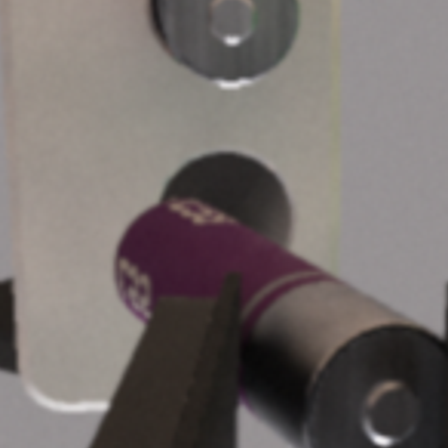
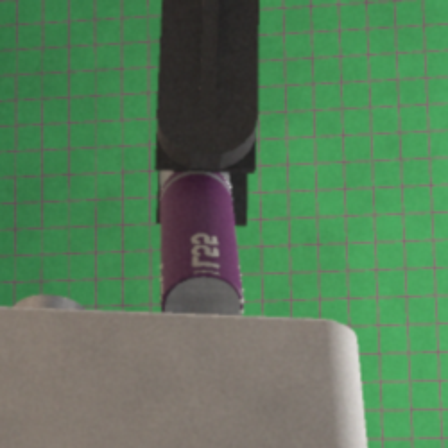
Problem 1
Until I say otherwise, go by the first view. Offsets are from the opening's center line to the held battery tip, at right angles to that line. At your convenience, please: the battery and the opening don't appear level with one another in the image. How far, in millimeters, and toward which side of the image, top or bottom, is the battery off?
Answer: Toward the bottom, 1 mm

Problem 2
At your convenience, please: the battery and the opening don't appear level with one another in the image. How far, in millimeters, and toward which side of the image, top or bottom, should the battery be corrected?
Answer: Toward the top, 1 mm

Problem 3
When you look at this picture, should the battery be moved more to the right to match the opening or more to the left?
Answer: right

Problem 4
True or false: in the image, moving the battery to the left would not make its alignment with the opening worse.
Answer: False

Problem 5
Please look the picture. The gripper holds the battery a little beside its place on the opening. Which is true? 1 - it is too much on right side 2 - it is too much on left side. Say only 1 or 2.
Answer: 2

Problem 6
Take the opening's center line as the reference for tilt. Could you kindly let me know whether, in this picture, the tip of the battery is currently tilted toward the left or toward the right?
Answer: The tip is tilted toward the left.
